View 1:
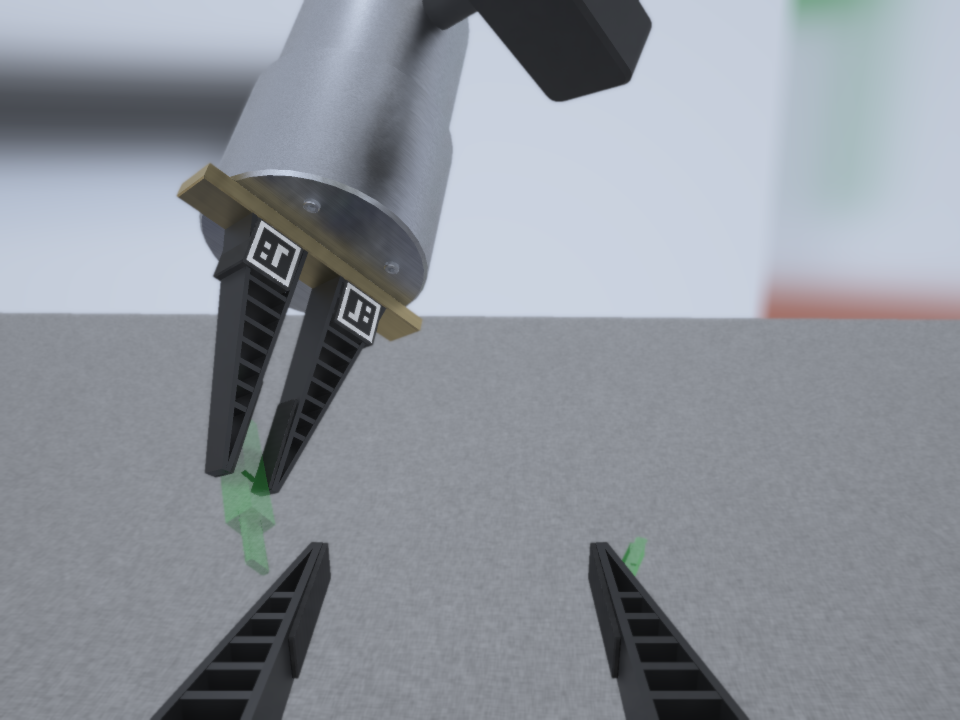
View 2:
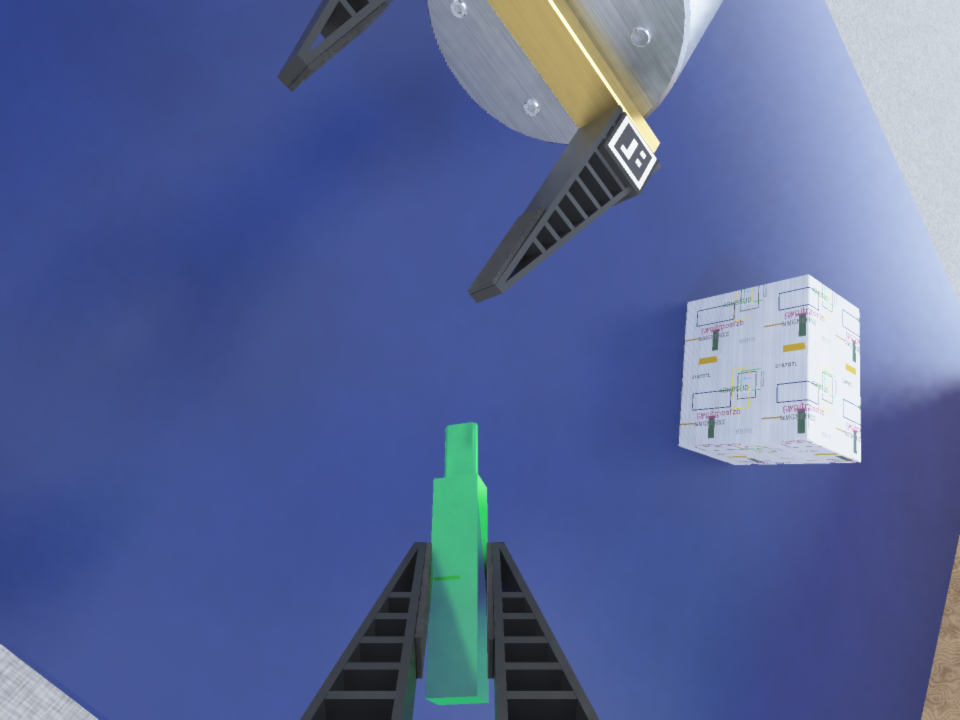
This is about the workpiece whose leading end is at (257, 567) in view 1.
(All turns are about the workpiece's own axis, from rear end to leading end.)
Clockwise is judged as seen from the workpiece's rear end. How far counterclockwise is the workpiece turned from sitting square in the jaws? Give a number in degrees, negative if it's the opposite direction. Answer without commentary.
+16

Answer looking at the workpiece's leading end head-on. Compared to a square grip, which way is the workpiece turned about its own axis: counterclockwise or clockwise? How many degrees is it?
16 degrees clockwise

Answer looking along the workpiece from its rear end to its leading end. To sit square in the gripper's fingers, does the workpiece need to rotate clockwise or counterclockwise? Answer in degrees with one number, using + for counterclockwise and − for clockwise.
-16
